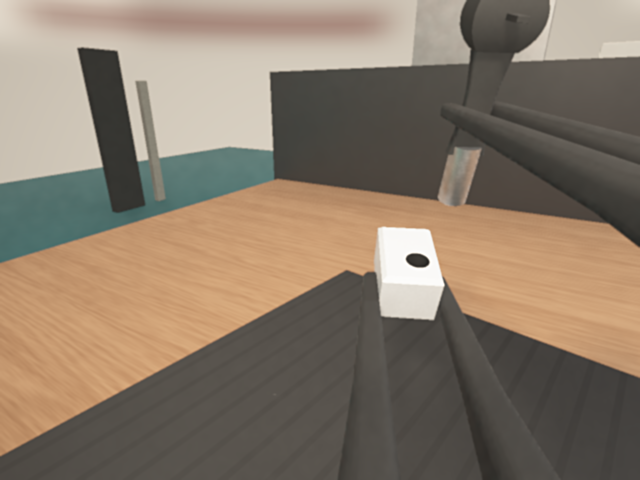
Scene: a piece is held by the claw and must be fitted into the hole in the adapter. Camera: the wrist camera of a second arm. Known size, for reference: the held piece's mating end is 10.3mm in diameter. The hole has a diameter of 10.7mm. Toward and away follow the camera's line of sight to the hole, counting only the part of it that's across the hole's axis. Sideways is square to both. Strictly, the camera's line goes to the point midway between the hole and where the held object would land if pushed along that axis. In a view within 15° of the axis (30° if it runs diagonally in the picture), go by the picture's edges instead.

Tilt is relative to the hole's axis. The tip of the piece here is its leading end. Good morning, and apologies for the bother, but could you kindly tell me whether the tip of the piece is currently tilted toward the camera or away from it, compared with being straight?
Toward
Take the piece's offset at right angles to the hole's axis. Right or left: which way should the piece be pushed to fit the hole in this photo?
It should be pushed to the left.
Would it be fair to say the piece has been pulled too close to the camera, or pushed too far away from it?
pushed
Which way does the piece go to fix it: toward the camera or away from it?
Toward the camera, 6.8 mm.
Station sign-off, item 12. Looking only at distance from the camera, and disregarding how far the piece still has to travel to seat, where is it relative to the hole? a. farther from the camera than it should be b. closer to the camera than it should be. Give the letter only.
a
